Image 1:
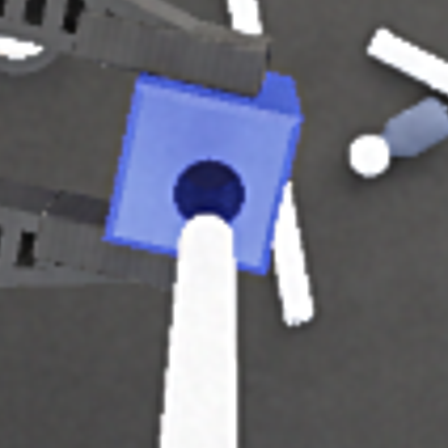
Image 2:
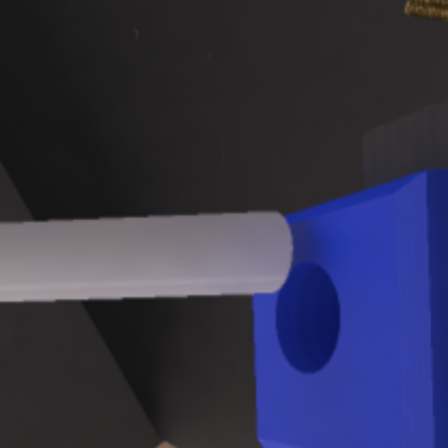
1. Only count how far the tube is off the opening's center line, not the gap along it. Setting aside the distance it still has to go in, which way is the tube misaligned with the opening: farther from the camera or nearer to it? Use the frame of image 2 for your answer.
Farther
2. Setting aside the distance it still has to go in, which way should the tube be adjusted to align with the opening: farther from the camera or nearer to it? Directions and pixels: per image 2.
Nearer
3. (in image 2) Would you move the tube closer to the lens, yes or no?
Yes
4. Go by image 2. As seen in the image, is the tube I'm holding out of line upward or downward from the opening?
upward
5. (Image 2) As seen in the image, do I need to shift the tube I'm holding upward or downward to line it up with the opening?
downward
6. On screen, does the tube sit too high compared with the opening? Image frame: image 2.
Yes
